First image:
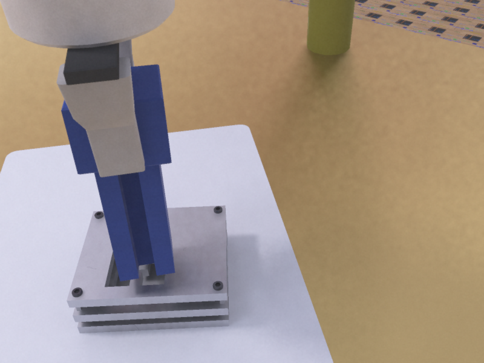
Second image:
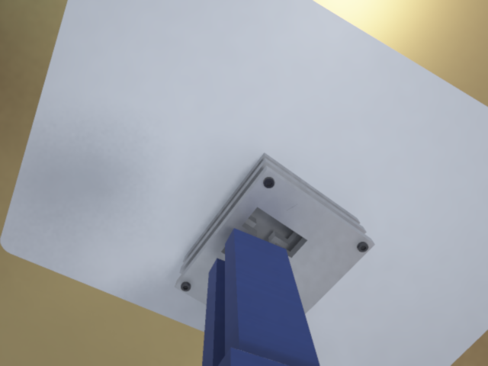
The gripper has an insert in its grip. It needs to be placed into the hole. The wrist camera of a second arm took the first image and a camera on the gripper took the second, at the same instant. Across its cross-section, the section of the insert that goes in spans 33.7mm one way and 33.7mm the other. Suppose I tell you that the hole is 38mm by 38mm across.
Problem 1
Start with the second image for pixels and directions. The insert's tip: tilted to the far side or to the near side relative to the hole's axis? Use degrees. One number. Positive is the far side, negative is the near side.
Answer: -3

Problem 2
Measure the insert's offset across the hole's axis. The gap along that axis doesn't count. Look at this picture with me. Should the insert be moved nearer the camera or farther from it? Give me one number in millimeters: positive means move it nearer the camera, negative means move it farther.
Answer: +3 mm

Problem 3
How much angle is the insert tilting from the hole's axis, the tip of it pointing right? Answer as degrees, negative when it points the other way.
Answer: -4

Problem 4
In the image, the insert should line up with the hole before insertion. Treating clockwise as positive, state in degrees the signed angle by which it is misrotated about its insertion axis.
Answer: -9°
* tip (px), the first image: [147, 259]
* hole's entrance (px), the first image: [138, 263]
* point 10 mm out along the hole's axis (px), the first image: [135, 252]
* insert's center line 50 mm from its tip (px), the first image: [135, 197]
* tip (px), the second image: [246, 259]
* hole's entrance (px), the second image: [263, 246]
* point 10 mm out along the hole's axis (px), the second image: [264, 255]
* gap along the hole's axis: 10 mm
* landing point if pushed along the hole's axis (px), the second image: [247, 250]
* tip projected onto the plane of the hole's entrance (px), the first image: [149, 270]
